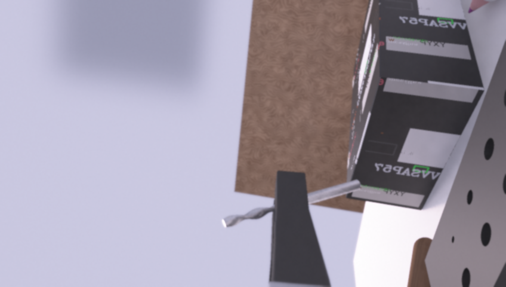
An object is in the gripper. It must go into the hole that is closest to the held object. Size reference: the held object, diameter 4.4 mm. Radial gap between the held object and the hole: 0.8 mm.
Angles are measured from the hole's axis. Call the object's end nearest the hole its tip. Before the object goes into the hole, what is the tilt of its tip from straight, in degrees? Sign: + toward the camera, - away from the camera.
-24°
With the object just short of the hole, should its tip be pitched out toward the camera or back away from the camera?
Out toward the camera
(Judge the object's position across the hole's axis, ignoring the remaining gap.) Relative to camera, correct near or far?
Near
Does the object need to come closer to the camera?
Yes.
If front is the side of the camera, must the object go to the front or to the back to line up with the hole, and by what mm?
To the front, 7 mm.
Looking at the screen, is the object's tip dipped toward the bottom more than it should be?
No
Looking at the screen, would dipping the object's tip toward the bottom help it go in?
Yes
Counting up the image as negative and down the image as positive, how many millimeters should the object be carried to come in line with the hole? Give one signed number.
-2 mm
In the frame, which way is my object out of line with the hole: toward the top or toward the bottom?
bottom
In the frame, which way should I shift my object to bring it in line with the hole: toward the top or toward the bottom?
top
